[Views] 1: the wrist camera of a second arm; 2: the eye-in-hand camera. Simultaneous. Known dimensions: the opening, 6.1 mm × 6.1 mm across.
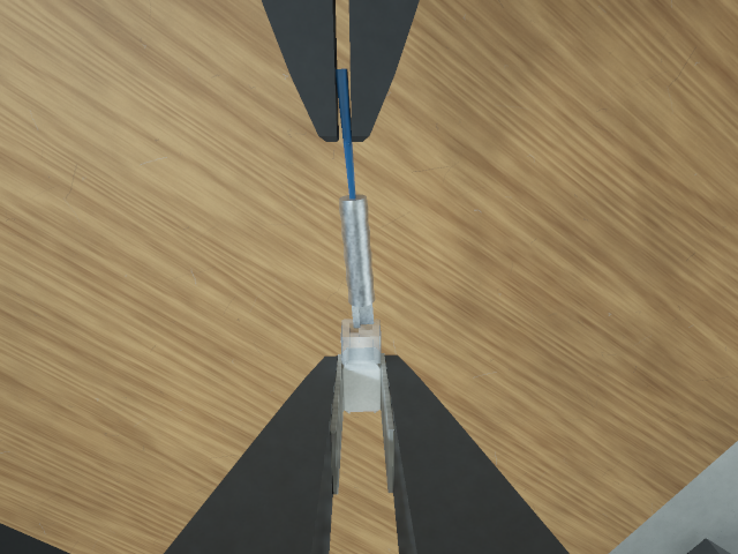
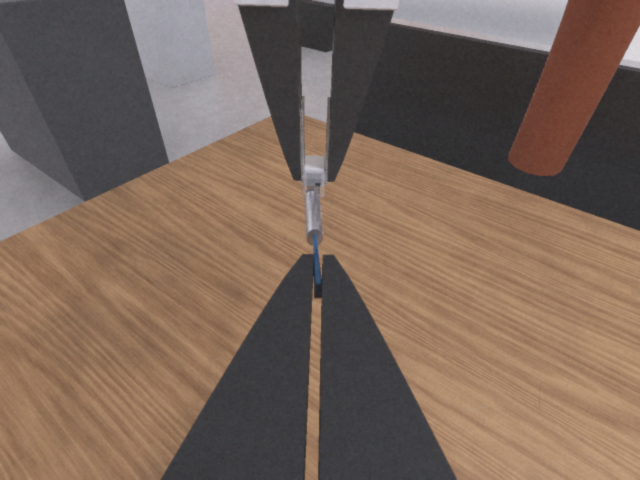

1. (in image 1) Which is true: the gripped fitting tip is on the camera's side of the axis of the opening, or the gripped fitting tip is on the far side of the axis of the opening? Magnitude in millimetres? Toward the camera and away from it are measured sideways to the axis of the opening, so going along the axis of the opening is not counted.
far side, 1.2 mm

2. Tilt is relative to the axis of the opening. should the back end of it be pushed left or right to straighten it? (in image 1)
right

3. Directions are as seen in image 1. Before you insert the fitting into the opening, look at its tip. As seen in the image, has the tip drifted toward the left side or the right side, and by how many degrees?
The right side, 4.0 degrees

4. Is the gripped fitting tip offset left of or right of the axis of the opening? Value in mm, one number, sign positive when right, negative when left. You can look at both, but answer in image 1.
0.8

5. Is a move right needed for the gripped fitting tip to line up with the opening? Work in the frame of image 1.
no

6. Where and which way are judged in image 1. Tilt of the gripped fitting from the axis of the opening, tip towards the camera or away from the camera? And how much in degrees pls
towards, 0.2°
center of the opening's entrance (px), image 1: (360, 327)
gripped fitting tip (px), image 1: (363, 323)
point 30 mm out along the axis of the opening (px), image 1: (359, 214)
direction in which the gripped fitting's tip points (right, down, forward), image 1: [0.07, 0.93, 0.35]
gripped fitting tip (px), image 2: (311, 191)
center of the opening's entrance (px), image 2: (313, 188)
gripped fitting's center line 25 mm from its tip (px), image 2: (313, 224)
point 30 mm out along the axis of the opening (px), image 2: (311, 229)
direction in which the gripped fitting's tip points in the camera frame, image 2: [-0.05, -0.65, 0.76]
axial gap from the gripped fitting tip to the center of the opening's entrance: 0.6 mm
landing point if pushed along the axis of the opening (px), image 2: (311, 190)
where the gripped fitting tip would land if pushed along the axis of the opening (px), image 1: (363, 325)

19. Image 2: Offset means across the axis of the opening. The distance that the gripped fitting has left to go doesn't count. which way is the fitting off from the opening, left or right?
left

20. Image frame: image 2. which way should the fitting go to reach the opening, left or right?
right
